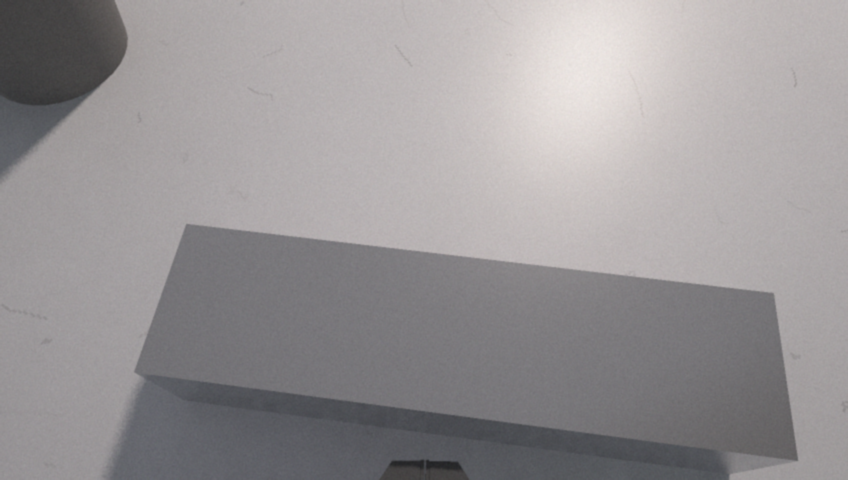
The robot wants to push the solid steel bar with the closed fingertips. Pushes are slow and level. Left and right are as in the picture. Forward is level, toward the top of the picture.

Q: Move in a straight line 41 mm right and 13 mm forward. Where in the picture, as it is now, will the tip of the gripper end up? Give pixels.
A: [601, 406]

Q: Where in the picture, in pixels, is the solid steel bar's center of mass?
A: [460, 350]

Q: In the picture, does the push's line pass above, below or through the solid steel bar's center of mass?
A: Below it

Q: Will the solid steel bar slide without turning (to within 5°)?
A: No.

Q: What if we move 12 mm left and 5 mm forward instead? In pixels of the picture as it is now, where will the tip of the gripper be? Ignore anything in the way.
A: [372, 444]
